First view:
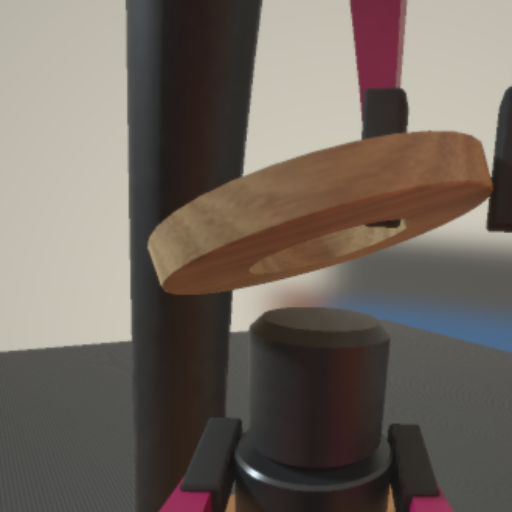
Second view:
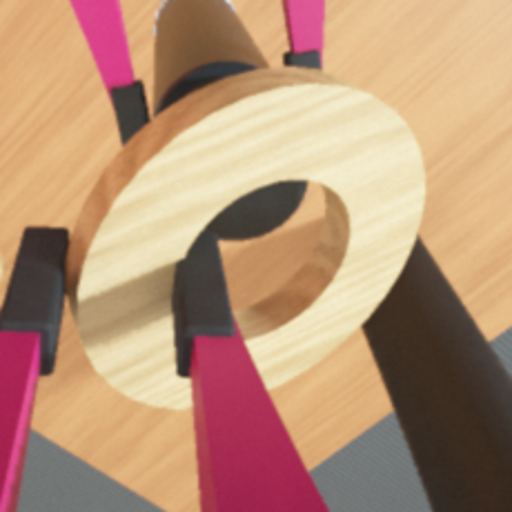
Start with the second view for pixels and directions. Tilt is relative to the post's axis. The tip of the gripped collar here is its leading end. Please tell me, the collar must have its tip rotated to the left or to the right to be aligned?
To the right.
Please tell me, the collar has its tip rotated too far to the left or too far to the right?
Too far to the left.
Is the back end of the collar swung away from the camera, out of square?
Yes
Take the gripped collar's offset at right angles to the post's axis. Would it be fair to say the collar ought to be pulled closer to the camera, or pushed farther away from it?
pulled
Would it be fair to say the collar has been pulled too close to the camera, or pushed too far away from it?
pushed
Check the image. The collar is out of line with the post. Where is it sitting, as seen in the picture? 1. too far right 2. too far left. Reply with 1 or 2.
2
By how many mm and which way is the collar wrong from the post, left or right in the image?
1 mm left
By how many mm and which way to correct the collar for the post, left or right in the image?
1 mm right
